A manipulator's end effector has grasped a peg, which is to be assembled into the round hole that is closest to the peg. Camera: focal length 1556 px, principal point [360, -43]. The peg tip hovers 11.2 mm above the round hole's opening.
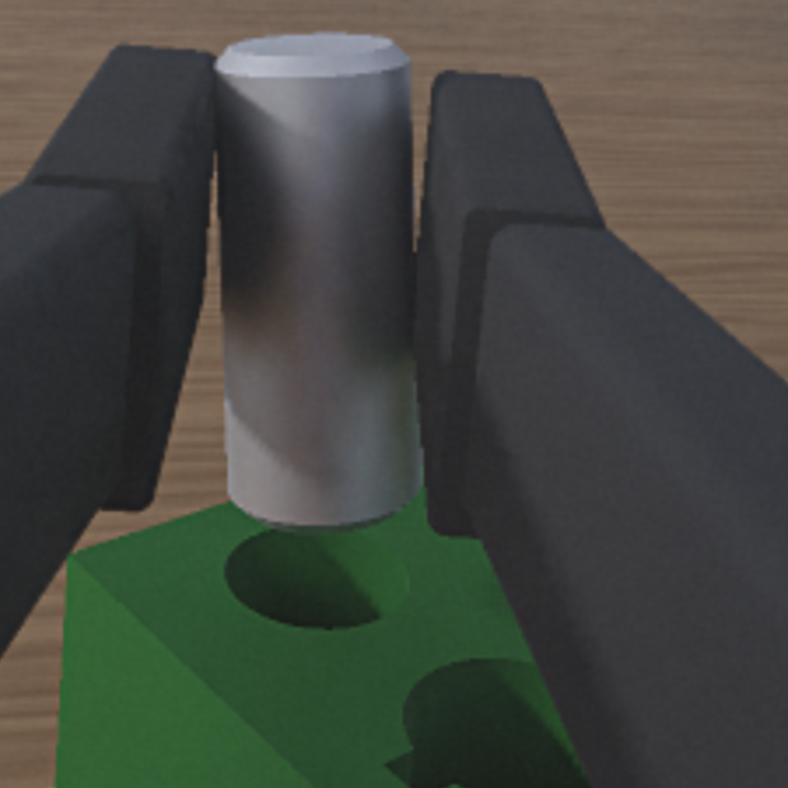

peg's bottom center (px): [325, 498]
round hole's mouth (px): [317, 574]
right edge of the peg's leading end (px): [405, 497]
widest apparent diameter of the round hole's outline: 185 px
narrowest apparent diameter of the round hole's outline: 103 px
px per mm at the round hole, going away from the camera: 6.0
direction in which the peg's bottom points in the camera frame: [0.03, 1.00, 0.08]
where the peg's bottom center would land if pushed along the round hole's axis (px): [315, 616]
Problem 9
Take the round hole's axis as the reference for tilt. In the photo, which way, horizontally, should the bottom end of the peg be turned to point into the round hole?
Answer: Left
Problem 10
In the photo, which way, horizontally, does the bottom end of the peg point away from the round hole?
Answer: Right
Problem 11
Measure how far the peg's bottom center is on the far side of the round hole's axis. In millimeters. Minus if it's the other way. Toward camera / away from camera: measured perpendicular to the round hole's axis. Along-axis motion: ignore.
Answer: -7
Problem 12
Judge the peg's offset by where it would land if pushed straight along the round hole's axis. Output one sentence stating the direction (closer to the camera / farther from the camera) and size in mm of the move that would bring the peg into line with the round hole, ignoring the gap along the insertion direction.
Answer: Move it 7 mm farther from the camera.
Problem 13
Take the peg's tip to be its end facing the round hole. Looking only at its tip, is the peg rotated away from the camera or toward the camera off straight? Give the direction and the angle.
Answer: Toward the camera, 5°
